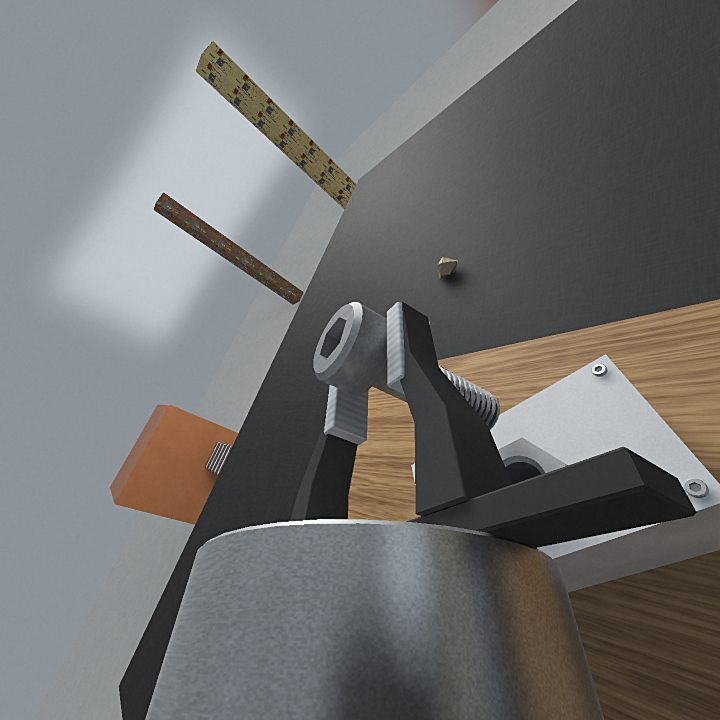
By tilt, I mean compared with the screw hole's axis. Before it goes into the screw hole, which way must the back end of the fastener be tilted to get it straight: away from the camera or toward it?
The back end must be tilted 5.6° toward the camera.
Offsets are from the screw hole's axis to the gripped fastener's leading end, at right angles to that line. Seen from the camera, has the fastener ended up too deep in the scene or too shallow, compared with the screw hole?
Too deep
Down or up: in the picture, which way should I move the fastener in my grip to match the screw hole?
down
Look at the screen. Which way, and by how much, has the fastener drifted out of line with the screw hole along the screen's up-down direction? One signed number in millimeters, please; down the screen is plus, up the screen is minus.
-17.2 mm
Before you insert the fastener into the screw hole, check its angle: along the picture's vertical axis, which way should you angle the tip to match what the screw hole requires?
Down
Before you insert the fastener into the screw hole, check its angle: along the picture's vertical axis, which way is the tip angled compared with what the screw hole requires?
Up
